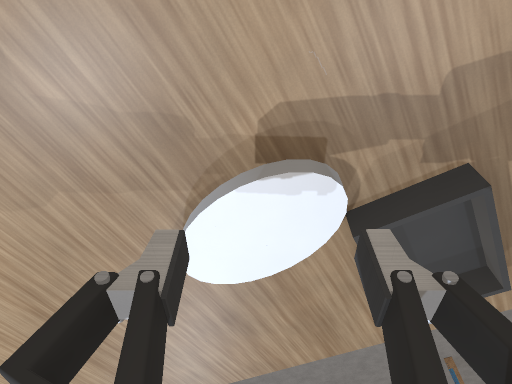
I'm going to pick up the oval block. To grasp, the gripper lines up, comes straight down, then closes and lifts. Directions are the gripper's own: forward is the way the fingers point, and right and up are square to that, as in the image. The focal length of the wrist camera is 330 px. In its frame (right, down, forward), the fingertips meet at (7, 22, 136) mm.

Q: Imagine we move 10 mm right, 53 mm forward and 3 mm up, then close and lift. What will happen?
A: It slips out as the fingers close.

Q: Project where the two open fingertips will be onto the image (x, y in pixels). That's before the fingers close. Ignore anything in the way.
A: (223, 170) and (353, 170)

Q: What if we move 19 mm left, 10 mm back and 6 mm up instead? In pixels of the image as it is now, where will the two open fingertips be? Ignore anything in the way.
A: (131, 251) and (315, 251)

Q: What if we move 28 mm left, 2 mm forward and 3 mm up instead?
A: (120, 236) and (289, 235)

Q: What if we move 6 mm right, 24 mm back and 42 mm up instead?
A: (172, 198) and (425, 197)

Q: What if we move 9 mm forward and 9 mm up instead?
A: (188, 212) and (355, 211)

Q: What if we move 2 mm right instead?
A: (193, 244) and (362, 244)

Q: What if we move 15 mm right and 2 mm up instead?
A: (222, 240) and (394, 240)

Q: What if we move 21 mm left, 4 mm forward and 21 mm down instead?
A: (150, 270) and (301, 270)

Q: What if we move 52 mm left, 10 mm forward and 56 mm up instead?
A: (19, 107) and (225, 106)
